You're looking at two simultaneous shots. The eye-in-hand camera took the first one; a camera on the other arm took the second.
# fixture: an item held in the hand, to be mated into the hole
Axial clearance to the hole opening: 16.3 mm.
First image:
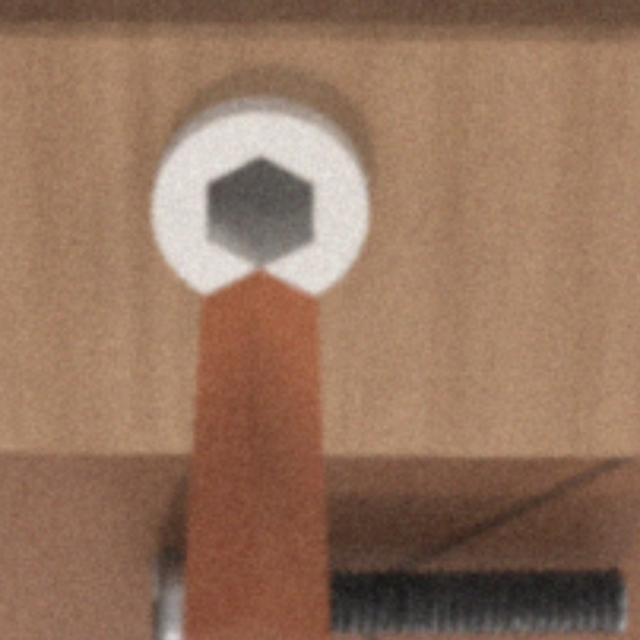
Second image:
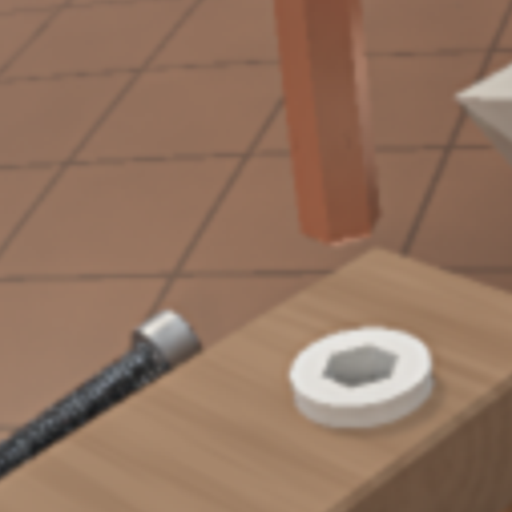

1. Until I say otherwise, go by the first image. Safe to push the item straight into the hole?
Yes. It's lined up and straight, so slide it straight in.
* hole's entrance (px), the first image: [260, 212]
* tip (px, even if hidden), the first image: [259, 322]
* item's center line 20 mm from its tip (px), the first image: [257, 486]
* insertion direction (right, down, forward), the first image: [0.00, -0.49, 0.87]
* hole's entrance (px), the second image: [360, 365]
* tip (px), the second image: [341, 228]
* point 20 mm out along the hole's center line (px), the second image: [338, 195]
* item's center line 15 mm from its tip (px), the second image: [326, 90]
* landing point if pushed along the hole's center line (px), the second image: [359, 365]
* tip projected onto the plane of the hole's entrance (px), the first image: [260, 214]
